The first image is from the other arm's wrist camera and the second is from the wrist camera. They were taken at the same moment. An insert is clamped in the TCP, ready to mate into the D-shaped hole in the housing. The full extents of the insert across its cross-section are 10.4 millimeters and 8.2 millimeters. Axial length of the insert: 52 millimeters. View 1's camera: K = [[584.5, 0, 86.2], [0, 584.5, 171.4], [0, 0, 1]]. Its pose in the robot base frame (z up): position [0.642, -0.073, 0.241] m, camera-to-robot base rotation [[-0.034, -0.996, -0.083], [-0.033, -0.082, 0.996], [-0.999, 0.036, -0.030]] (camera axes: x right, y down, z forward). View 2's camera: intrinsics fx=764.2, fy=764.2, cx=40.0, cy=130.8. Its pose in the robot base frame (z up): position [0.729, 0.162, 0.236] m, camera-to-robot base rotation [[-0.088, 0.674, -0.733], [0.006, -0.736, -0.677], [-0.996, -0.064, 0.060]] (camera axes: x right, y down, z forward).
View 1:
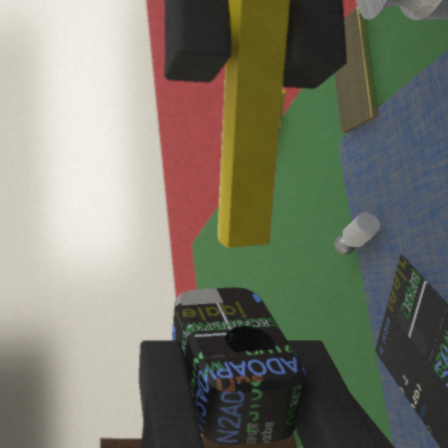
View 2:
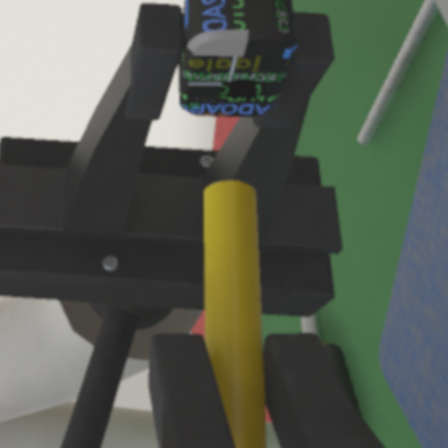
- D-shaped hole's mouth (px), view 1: (249, 341)
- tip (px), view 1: (243, 240)
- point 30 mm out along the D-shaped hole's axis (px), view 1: (267, 223)
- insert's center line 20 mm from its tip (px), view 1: (249, 148)
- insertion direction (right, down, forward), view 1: [0.00, 0.91, 0.41]
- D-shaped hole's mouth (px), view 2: (240, 91)
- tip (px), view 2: (229, 191)
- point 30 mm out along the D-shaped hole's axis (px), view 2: (248, 215)
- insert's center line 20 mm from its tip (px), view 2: (232, 283)
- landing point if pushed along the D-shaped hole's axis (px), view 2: (223, 87)
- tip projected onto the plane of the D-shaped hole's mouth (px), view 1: (231, 337)
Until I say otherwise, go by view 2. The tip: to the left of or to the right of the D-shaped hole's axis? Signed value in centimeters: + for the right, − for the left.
-0.35
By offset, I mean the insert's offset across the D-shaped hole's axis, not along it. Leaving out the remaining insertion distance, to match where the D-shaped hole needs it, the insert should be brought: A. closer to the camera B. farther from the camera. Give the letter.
B
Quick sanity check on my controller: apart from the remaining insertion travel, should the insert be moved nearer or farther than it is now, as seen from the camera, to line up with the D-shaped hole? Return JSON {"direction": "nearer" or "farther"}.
{"direction": "farther"}
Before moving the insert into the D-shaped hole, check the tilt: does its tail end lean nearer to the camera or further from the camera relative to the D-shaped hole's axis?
nearer
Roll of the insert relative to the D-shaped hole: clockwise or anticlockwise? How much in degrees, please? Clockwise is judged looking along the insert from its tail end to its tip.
0.4° anticlockwise
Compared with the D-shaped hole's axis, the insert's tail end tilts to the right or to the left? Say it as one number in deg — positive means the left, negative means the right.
1.5
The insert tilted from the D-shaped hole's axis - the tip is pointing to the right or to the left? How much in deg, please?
1.5° right
